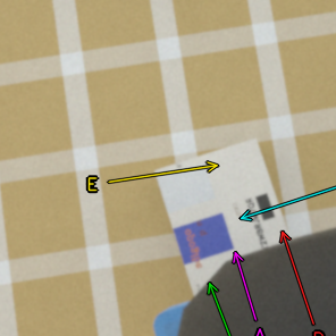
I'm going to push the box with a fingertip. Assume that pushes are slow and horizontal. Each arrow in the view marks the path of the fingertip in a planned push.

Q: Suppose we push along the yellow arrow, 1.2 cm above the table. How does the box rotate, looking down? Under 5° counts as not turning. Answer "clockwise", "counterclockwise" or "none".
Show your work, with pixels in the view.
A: The push goes from (108, 182) to (217, 165).
In the view, it goes mostly right.
The center of mass is at (227, 223).
The push's line passes above the center of mass.
Pushing right, above the center of mass, turns it clockwise.
Answer: clockwise
